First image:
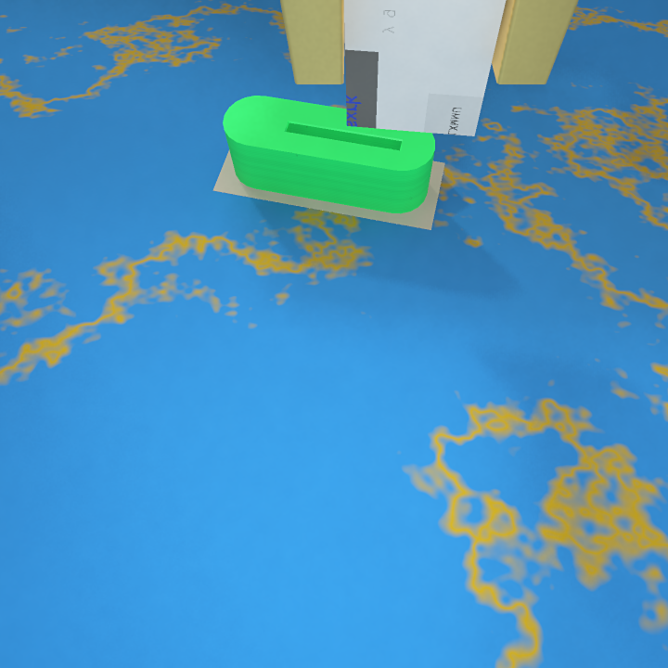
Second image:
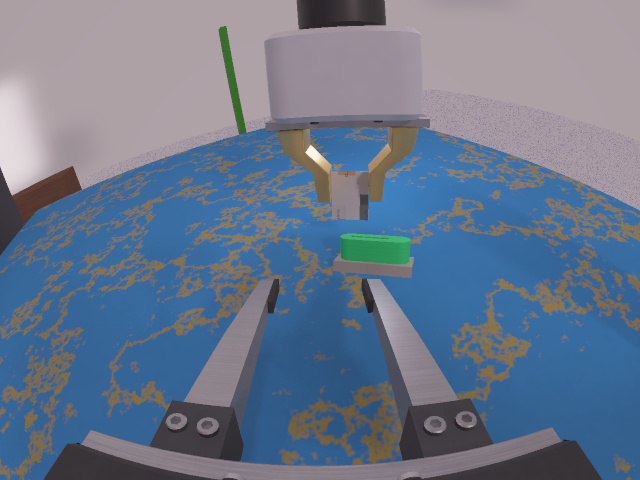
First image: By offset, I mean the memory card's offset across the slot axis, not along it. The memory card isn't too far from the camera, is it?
No, it isn't.
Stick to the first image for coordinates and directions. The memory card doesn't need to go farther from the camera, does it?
Yes, it does.
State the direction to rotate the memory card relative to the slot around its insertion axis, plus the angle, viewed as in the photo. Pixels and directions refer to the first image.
clockwise, 5°
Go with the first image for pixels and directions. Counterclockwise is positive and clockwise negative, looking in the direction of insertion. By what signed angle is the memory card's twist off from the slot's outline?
+5°
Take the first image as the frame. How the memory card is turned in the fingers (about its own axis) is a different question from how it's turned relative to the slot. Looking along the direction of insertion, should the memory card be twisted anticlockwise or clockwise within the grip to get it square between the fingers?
anticlockwise
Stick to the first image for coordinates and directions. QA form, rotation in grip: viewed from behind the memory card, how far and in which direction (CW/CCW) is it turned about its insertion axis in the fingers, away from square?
7° CW
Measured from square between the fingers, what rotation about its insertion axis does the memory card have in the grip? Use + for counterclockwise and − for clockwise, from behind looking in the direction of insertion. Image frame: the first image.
-7°
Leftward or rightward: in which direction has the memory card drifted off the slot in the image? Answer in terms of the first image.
Rightward
